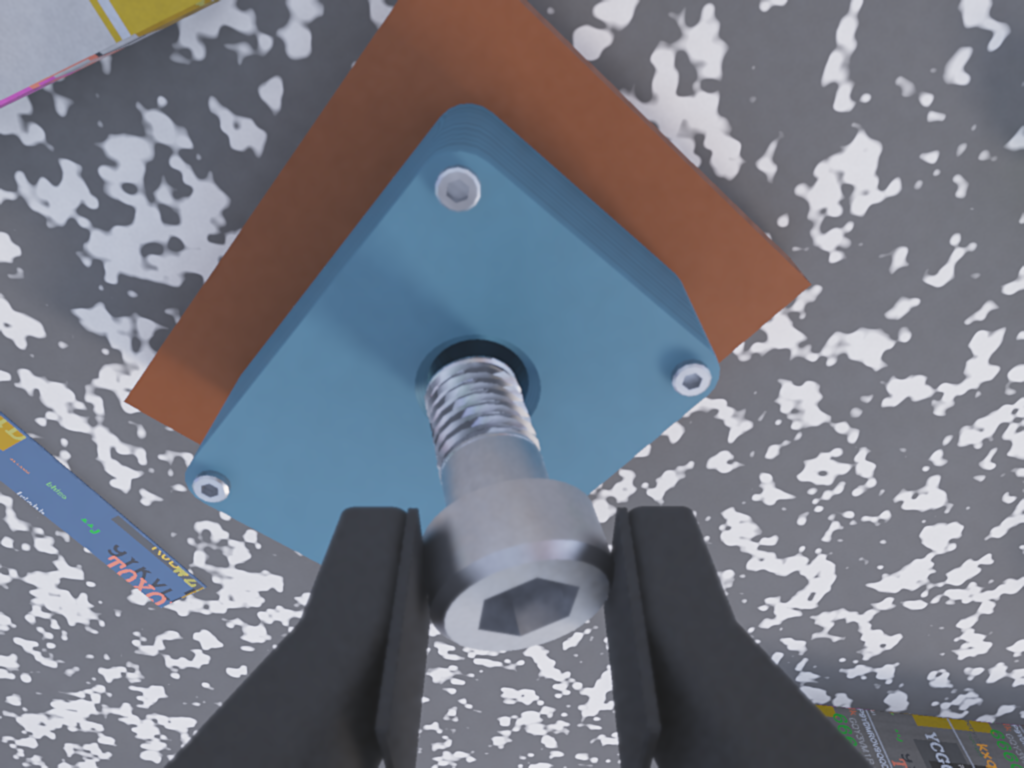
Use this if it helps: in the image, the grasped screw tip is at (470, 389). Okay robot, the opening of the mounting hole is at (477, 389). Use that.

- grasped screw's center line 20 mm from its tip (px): (495, 482)
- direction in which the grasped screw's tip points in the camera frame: [-0.23, -0.68, 0.70]
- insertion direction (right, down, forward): [-0.01, -0.55, 0.84]
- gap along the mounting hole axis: 2 mm
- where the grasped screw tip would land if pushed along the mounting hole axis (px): (471, 382)
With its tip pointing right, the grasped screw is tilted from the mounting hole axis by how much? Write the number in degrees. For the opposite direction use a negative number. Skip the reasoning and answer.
-13
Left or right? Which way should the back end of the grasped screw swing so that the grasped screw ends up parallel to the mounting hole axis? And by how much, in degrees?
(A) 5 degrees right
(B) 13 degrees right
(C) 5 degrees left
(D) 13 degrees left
D
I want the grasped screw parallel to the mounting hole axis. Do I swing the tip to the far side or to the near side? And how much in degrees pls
10 degrees to the far side
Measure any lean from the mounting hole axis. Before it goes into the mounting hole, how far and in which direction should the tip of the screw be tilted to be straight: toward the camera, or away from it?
10° away from the camera
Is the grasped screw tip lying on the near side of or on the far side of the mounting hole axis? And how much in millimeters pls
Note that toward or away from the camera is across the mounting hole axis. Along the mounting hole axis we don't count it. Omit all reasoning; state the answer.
1 mm to the near side
